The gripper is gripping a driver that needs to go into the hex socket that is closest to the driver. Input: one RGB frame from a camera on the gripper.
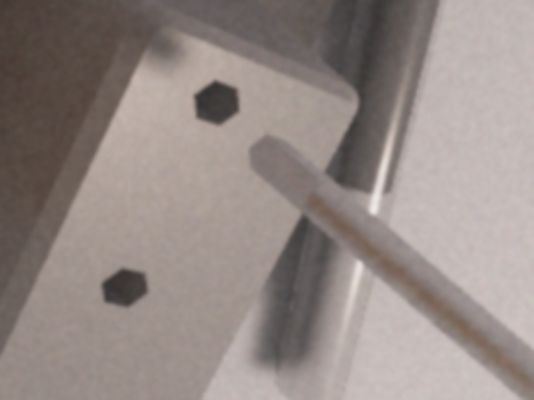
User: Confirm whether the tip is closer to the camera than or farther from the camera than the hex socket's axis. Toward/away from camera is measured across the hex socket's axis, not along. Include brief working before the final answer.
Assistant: Tip at (265, 152), hex socket at (217, 103)
Gap along the axis ≈ 11.1 mm
Pushed straight in, it lands at (207, 96)
Its miss has a component of 11.8 px closer to the camera
Scale that way ≈ 8.13 px/mm
Offset = 11.8 / 8.13 = 1.5 mm
Answer: closer
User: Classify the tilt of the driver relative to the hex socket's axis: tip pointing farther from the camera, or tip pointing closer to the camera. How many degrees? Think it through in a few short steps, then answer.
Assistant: If it were straight, the driver would be seen about 44° from end-on
It's seen about 46° from end-on
Its rear end leans 46 - 44 = 2° farther from the camera, so its tip points closer to the camera
Answer: 2° closer
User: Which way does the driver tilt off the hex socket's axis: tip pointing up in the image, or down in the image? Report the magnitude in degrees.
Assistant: 3° down
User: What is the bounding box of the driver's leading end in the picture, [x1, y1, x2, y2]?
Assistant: [246, 133, 284, 171]
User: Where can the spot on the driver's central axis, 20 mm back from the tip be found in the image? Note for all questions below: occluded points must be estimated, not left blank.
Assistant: (386, 255)
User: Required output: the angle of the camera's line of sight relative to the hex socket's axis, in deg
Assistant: 42
